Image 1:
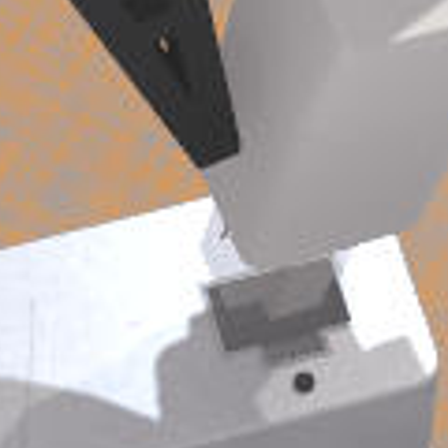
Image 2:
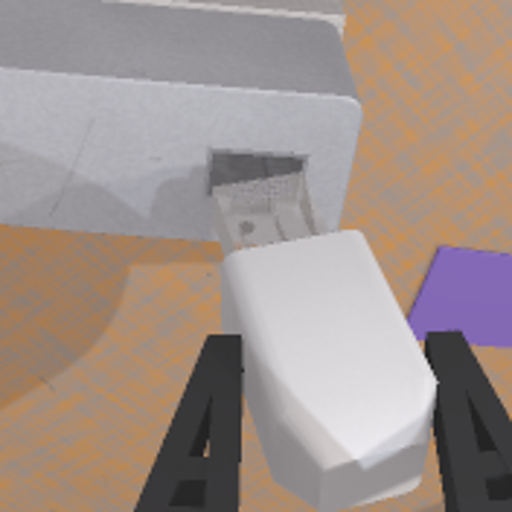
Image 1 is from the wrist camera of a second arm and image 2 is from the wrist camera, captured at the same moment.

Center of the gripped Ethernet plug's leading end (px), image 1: (270, 262)
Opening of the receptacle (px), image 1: (278, 304)
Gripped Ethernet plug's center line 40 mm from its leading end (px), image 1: (375, 13)
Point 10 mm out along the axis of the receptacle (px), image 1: (276, 251)
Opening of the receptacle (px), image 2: (255, 177)
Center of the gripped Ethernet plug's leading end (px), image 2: (256, 197)
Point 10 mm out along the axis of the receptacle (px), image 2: (260, 223)
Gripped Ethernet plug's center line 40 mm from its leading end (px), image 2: (360, 449)
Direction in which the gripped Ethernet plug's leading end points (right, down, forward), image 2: [-0.25, -0.50, 0.83]
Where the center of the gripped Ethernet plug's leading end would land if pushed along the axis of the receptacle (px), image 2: (253, 169)
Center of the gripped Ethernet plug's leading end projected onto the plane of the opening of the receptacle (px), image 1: (271, 294)
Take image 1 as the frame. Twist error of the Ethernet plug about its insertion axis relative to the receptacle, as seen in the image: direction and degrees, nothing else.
counterclockwise 8.0°
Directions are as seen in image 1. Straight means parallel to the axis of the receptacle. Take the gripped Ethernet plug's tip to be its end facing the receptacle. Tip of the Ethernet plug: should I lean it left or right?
Right.
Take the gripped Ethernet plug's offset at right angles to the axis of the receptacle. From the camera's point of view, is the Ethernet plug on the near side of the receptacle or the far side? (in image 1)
The far side.
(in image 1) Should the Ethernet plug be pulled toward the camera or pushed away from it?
pulled
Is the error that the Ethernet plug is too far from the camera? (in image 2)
No
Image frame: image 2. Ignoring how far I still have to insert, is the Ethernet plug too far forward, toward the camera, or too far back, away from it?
It's too far forward.
